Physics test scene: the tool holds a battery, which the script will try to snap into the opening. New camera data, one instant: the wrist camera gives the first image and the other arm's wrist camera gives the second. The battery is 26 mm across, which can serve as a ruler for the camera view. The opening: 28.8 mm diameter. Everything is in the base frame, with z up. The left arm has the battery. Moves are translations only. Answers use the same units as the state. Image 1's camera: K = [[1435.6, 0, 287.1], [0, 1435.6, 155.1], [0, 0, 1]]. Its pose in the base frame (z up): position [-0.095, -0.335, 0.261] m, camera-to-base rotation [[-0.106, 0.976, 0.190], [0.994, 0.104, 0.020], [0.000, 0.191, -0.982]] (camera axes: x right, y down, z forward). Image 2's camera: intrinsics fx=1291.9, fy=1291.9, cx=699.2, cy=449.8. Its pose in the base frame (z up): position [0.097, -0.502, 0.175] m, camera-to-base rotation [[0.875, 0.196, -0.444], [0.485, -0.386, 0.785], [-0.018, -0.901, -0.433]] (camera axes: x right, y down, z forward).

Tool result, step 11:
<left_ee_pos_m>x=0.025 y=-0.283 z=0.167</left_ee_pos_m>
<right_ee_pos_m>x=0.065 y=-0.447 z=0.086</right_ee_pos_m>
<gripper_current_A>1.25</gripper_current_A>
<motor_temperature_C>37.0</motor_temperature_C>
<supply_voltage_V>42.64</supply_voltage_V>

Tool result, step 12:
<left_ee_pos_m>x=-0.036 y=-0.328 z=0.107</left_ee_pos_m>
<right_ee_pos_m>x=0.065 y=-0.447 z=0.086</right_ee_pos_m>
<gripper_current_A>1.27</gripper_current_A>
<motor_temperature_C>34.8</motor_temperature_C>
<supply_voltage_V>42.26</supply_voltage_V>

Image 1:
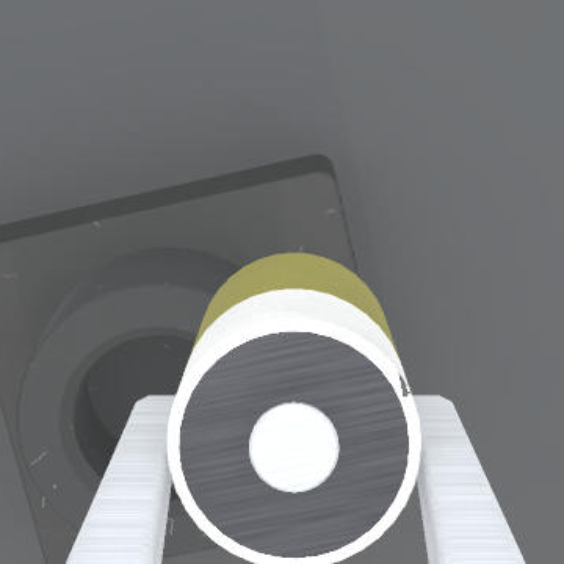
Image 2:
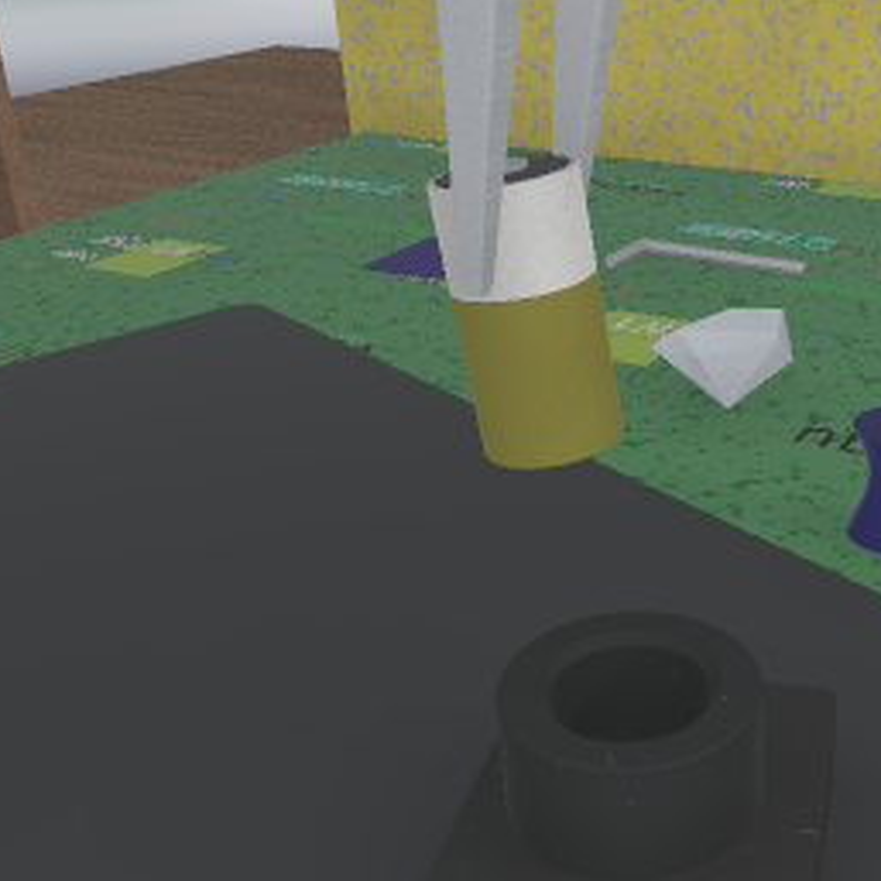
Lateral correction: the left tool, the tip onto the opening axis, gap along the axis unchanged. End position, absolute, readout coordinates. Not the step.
x=-0.010 y=-0.347 z=0.107
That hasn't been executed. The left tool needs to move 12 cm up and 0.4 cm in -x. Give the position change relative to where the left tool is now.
x=-0.004 y=0.000 z=0.120
